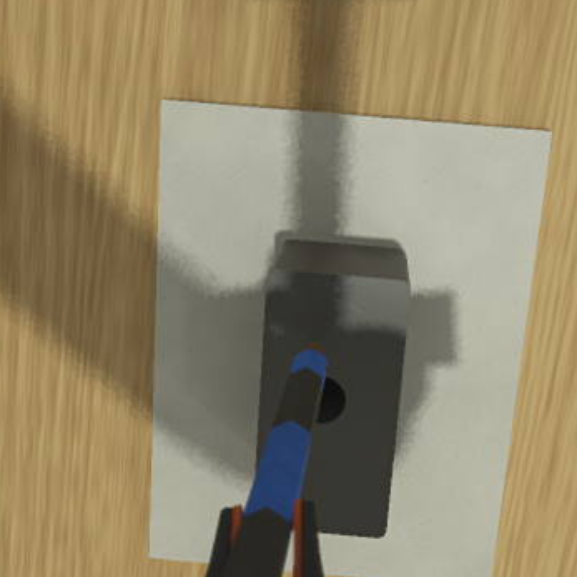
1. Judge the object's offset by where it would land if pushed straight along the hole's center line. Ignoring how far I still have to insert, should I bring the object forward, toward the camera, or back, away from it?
I should bring it back.

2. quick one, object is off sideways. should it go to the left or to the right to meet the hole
to the right

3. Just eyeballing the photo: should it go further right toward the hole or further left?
It should go further right.
